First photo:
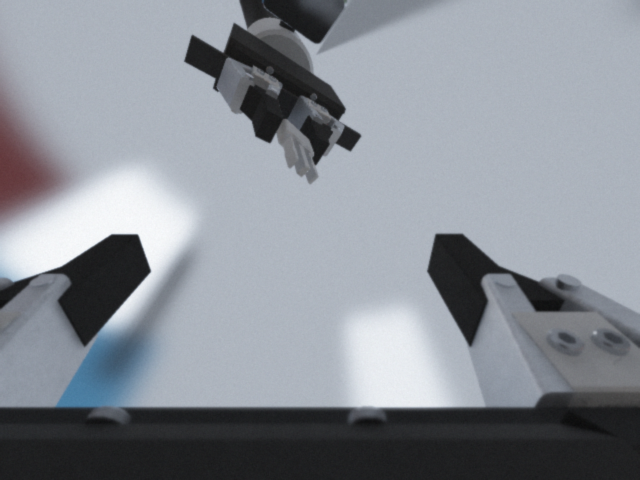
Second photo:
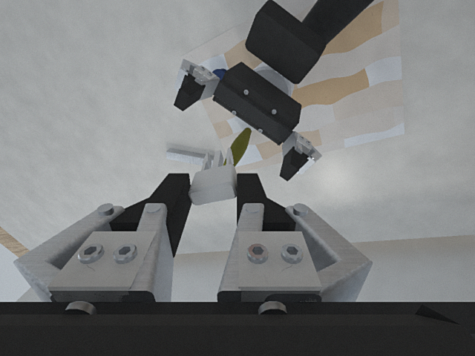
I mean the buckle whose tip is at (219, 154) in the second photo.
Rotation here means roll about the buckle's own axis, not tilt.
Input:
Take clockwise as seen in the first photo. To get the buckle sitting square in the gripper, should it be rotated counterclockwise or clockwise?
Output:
Counterclockwise
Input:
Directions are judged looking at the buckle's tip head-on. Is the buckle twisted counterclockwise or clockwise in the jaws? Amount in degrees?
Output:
Clockwise, 14°
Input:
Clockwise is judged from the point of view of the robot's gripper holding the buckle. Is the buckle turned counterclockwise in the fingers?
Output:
Yes
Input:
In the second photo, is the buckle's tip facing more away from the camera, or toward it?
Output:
Away
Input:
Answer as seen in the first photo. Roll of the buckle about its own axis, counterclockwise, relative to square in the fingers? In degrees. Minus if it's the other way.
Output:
-14
